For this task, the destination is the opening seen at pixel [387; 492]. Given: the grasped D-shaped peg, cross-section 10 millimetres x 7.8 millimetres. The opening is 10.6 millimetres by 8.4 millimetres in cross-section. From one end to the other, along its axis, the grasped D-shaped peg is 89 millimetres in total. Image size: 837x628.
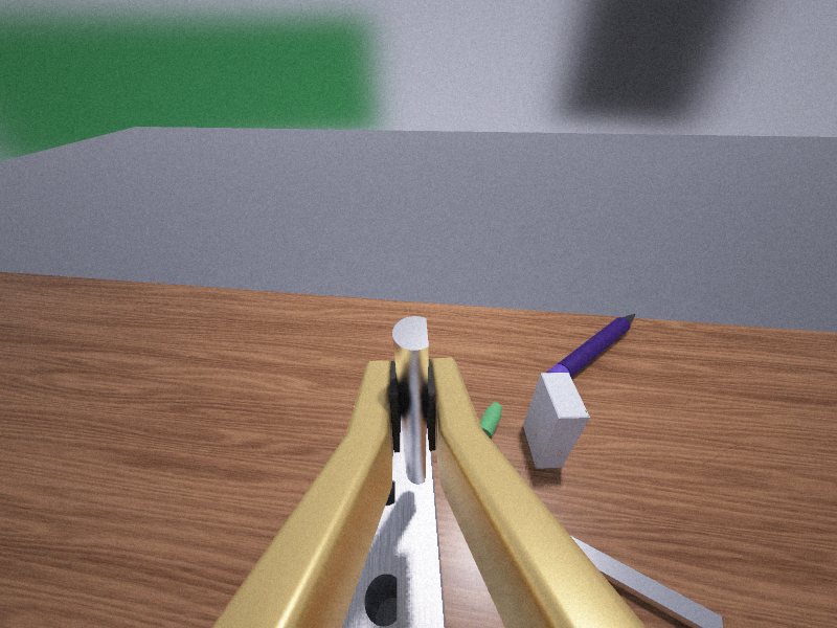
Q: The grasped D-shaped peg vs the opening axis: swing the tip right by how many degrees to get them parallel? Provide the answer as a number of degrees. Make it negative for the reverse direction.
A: -1

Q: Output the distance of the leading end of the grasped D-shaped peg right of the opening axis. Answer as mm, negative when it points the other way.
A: +14

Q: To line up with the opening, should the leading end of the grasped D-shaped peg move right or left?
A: Left

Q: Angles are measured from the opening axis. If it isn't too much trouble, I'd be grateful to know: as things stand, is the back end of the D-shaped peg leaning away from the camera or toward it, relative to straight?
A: Toward

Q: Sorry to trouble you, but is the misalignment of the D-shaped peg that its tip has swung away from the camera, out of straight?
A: Yes
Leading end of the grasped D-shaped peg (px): (418, 471)
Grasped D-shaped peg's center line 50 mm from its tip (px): (416, 414)
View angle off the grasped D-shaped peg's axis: 18°
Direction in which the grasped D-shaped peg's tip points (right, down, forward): [0.01, 0.69, 0.72]
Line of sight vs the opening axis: 23°
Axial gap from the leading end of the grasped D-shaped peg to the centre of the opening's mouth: 19 mm
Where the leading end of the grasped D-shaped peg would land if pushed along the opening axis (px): (418, 490)
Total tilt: 6°
